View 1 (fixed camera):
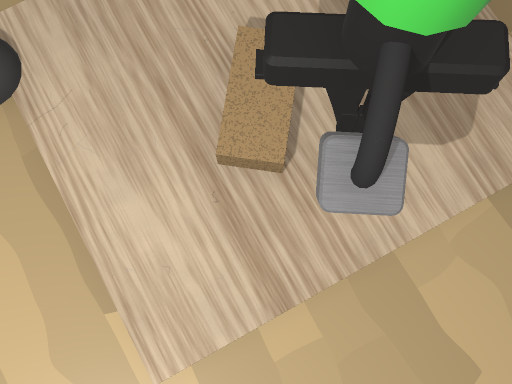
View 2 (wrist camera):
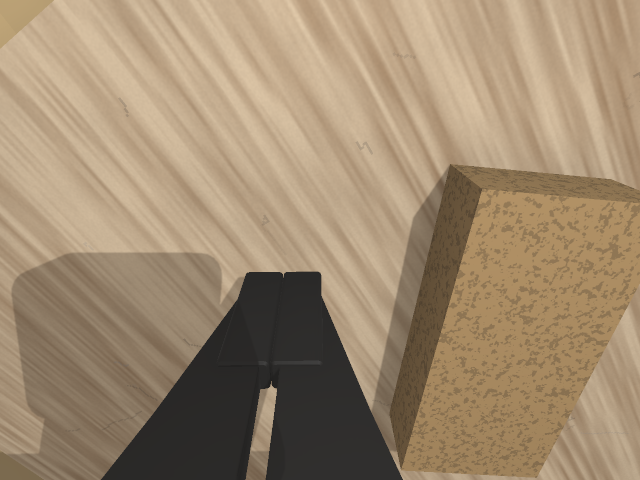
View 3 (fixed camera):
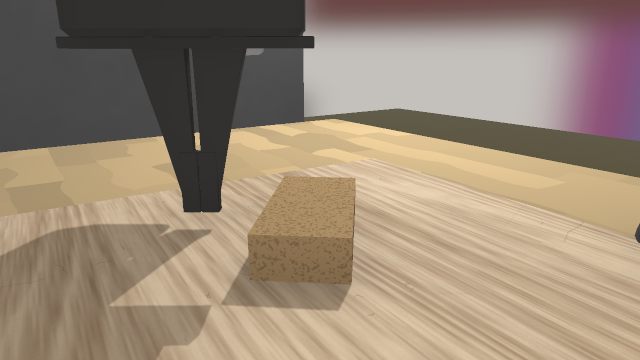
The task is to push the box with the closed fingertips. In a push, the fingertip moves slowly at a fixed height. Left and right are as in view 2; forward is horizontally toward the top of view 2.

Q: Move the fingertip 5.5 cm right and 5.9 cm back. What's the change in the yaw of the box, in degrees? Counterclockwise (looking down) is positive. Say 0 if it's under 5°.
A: 26

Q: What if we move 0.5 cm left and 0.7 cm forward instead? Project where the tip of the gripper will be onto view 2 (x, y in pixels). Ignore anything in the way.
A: [266, 260]

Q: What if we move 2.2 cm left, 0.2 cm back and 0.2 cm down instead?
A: [210, 284]

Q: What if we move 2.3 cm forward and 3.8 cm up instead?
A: [262, 286]
